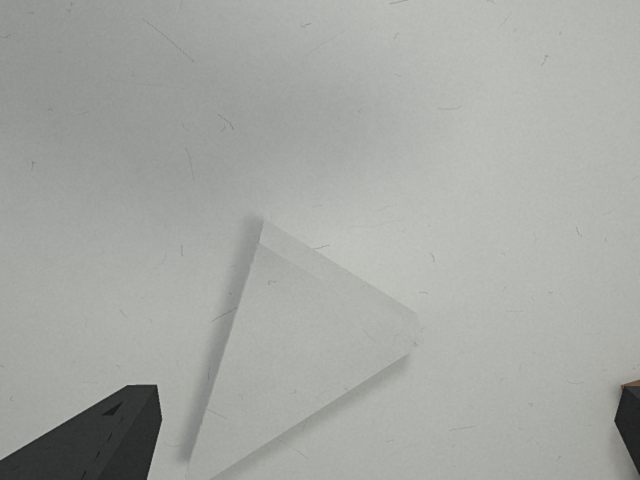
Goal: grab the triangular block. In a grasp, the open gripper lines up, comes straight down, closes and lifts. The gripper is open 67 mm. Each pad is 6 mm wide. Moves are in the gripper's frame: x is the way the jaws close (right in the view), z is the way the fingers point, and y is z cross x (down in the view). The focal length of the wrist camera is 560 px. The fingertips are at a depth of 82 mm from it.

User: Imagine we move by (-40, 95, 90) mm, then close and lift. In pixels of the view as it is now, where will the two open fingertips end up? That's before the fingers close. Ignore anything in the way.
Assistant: (146, 438) and (331, 439)

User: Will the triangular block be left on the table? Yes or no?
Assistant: Yes
